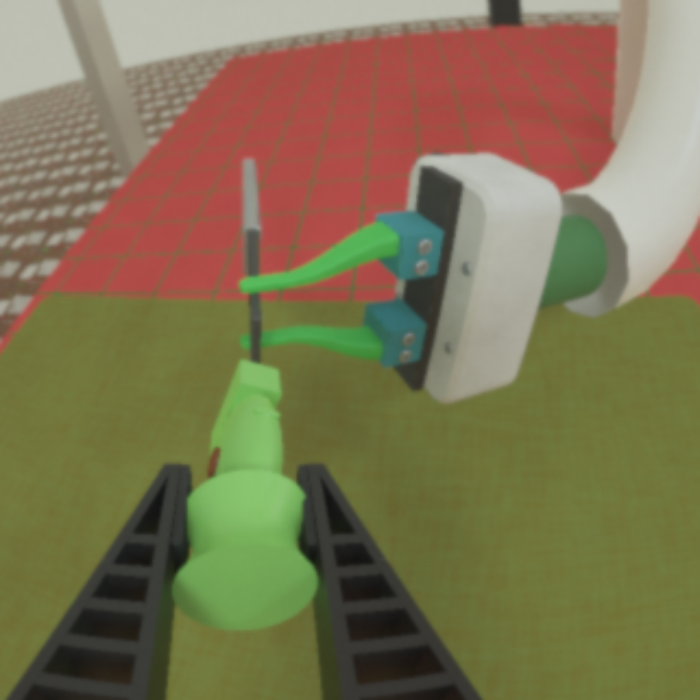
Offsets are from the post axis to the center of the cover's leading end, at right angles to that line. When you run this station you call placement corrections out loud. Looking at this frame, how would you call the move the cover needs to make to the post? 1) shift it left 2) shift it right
2
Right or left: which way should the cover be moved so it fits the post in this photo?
right
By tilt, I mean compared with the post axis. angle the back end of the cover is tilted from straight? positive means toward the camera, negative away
+6°
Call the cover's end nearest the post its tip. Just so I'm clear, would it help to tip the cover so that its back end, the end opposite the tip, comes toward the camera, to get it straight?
No
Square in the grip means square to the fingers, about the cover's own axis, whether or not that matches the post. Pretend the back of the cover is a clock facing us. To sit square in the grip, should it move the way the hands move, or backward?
It should move backward, 18°.
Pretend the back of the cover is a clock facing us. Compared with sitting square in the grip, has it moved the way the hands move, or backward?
It has moved the way the hands move, 18°.
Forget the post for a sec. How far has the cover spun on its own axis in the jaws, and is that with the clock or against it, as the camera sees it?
18 degrees with the clock
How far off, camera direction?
2.7 mm too far from the camera.
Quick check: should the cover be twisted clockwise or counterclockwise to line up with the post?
counterclockwise
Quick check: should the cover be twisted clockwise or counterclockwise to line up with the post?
counterclockwise
